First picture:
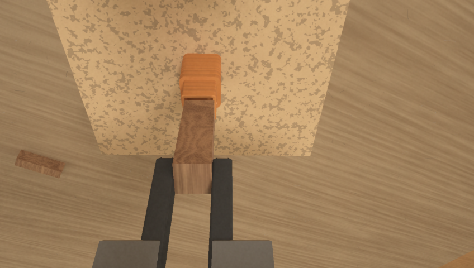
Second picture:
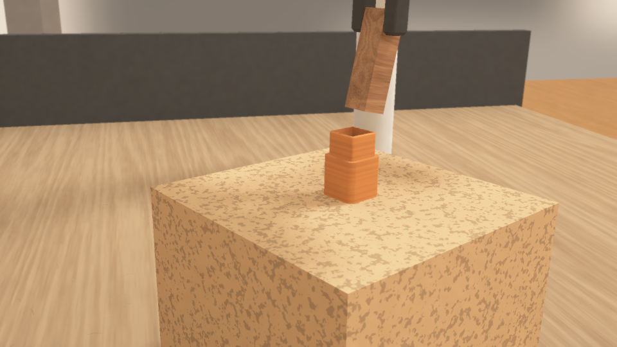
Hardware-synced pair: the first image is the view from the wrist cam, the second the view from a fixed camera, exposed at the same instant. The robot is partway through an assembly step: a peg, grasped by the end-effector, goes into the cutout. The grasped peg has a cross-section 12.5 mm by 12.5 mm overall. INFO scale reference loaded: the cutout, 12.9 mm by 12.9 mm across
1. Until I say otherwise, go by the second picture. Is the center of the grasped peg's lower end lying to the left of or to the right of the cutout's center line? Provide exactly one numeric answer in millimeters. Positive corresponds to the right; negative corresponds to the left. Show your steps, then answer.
Tip at [363, 110], cutout at [352, 131]
Gap along the axis ≈ 9.2 mm
Pushed straight in, it lands at [363, 130]
Its miss has a component of 10.3 px to the right
Scale that way ≈ 2.2 px/mm
Offset = 10.3 / 2.2 = 4.7 mm
Answer: 4.7
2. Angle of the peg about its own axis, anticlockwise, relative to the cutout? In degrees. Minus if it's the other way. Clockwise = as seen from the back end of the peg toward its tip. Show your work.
Across its tip, its midline runs from [354, 108] to [374, 113]
Matched to the cutout, that would run from [354, 108] to [374, 113]
So it's rolled about 0°
Answer: 0
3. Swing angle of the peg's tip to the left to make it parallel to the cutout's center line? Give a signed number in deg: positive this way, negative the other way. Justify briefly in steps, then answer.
Tip at [363, 110]
30 mm back along its center line: [378, 44]
If it were straight, that would be at [366, 43]
The difference has a component of 11.4 px to the right
At about 2.27 px/mm, that's 11.4 / 2.27 = 5.0 mm
Its back end leans asin(5.0 / 30) = 10° that way, so its tip points to the left
Answer: -10
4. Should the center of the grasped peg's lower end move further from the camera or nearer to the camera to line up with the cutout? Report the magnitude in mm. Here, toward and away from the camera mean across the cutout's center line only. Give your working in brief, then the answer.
The second picture: tip at [363, 110], cutout at [352, 131]
The first picture: tip at [199, 113], cutout at [199, 108]
Let g be the gap along the axis, d the offset away from the second picture's camera, and s the offset to the right in the second picture
s ≈ 4.7 mm
In the second picture it looks 9.7 mm out along the axis: 0.97 g + 0.24 d = 9.7
In the first picture it looks 0.5 mm across the axis (right is positive): -0.77 d + 0.63 s = 0.5
Solving: g = 9.2 mm, d = 3.2 mm
Answer: nearer, 3.2 mm
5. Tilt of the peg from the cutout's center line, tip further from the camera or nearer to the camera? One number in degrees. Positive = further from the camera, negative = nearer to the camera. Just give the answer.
-9
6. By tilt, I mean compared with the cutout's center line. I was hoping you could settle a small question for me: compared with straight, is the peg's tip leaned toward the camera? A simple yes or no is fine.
Yes
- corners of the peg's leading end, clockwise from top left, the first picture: [184, 100], [214, 100], [214, 125], [186, 125]
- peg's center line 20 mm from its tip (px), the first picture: [197, 138]
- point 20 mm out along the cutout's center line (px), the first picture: [196, 140]
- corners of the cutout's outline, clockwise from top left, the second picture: [332, 130], [352, 126], [373, 132], [352, 136]
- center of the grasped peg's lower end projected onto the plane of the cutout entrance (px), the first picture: [201, 99]
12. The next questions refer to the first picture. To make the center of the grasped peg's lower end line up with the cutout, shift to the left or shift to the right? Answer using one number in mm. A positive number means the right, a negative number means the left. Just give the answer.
-0.5
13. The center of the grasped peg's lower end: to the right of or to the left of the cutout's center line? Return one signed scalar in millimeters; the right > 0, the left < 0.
0.5
